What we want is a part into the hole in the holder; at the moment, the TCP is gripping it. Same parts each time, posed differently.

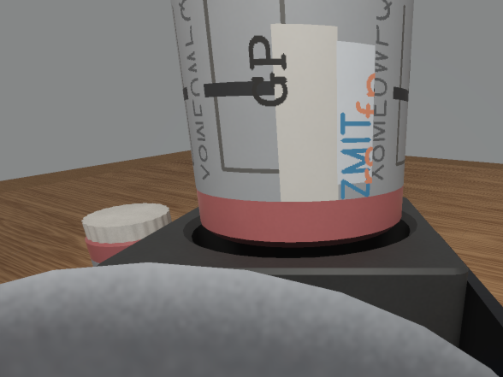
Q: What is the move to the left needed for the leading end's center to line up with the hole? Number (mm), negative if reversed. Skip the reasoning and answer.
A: 0
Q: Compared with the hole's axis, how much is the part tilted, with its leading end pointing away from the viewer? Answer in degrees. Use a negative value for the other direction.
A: 0
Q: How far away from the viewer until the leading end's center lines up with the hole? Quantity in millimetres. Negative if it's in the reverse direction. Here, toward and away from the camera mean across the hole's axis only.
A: 0
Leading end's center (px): [303, 218]

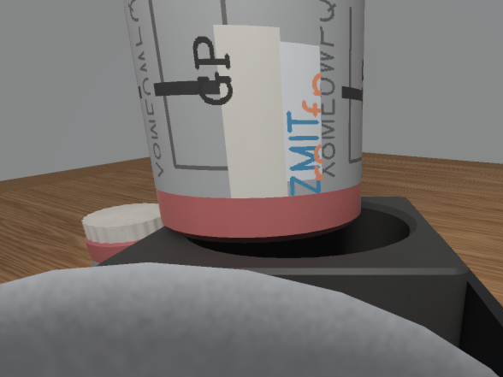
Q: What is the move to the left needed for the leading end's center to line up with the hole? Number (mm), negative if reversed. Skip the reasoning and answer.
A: -12
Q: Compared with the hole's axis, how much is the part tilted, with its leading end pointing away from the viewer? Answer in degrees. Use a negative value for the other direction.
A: 0
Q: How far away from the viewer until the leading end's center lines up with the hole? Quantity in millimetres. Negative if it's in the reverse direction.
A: -5
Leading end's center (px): [266, 216]

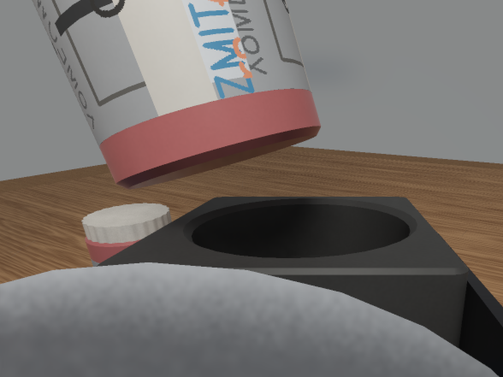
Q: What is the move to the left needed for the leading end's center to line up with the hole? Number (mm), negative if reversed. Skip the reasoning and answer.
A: -22
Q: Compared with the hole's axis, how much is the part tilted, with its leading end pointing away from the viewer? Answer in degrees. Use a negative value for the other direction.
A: -6
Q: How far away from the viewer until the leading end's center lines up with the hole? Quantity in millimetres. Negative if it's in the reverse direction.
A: -7
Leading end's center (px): [227, 161]

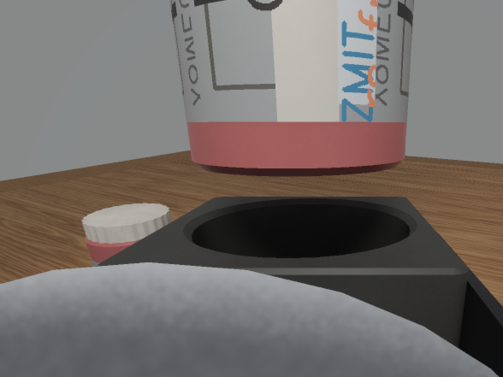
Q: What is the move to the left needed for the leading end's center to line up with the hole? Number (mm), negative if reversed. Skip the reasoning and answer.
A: 0
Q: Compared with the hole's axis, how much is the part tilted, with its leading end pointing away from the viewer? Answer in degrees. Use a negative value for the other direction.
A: 0
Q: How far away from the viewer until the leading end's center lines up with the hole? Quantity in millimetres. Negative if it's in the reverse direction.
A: 0
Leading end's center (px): [301, 163]

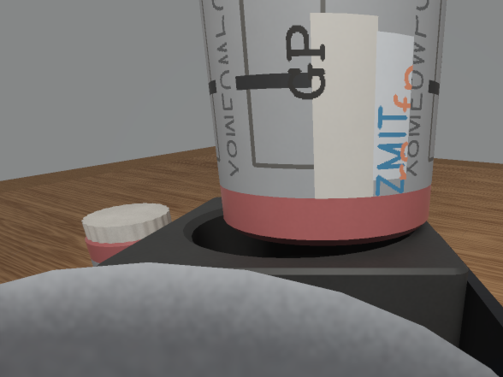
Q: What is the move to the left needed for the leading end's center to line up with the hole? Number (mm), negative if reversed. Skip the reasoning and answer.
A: 8
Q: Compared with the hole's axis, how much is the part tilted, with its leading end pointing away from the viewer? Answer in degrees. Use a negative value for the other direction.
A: 0
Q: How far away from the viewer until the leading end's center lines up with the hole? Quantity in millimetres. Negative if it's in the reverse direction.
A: 3
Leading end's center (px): [327, 217]

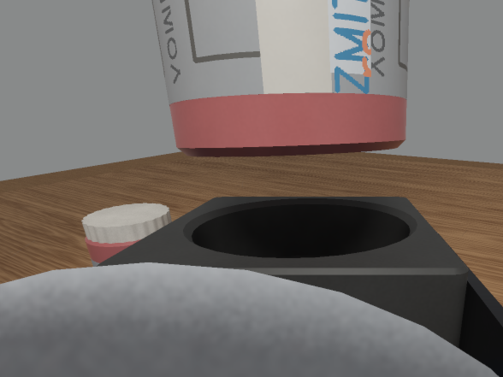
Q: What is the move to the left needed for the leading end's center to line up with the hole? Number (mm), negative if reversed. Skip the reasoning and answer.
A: -2
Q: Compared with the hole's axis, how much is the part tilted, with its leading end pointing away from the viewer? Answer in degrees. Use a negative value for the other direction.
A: -2
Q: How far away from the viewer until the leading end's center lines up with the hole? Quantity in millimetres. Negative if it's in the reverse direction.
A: 6
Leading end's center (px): [295, 150]

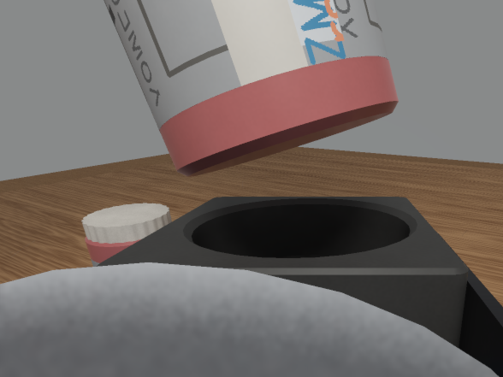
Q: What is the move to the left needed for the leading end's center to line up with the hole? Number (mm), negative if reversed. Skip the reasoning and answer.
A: -3
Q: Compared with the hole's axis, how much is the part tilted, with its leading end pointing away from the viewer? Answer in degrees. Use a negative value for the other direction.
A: -5
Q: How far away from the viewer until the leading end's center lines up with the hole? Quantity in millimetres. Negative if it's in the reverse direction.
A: 7
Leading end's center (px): [291, 145]
